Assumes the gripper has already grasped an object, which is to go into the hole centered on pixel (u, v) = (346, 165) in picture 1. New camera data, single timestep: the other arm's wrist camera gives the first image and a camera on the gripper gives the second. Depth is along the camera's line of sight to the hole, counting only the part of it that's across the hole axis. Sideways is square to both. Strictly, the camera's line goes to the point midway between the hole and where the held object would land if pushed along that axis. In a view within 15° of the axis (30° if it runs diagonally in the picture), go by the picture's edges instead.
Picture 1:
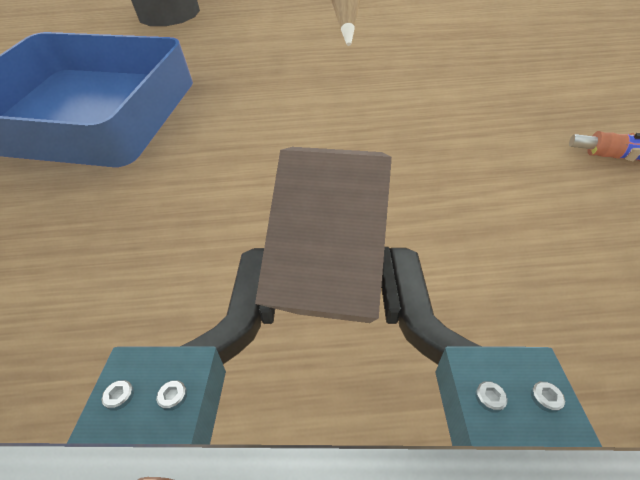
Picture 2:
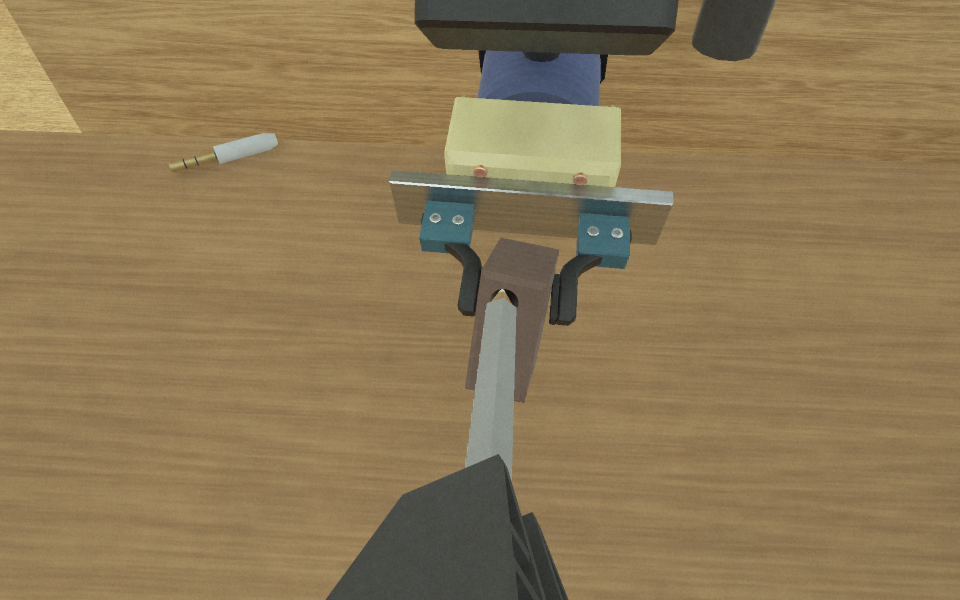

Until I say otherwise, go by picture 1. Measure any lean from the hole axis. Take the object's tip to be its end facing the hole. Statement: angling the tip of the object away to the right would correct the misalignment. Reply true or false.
false
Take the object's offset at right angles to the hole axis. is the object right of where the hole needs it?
no
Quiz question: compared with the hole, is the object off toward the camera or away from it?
Toward it
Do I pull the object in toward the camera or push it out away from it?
Push it out away from the camera, 12.1 mm.
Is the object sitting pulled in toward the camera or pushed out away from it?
Pulled in toward the camera, 12.1 mm.
